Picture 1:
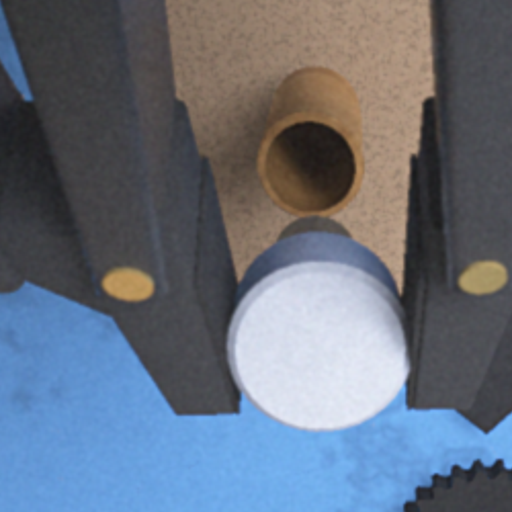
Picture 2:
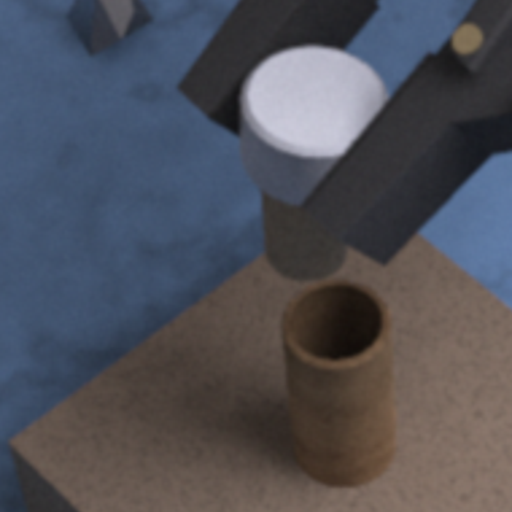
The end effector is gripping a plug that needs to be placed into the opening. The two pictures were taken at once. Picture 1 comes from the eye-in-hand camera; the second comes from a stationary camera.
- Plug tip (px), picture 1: (315, 257)
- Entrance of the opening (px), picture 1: (310, 168)
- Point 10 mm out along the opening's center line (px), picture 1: (309, 185)
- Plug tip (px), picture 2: (305, 249)
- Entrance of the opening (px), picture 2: (336, 322)
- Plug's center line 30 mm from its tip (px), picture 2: (313, 128)
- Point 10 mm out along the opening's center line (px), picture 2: (333, 287)
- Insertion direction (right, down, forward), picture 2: [-0.02, 0.61, 0.79]
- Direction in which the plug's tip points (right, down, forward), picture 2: [-0.11, 0.62, 0.78]
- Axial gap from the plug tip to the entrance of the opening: 27.0 mm
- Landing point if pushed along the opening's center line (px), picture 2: (314, 345)
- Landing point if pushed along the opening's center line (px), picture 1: (319, 200)

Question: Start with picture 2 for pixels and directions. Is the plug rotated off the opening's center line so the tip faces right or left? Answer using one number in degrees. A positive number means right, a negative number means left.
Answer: -5

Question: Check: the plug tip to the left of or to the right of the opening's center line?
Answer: Left

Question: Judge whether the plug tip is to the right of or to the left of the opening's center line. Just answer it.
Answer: Left

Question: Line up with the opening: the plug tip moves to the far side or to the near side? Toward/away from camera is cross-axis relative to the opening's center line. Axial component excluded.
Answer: Far side
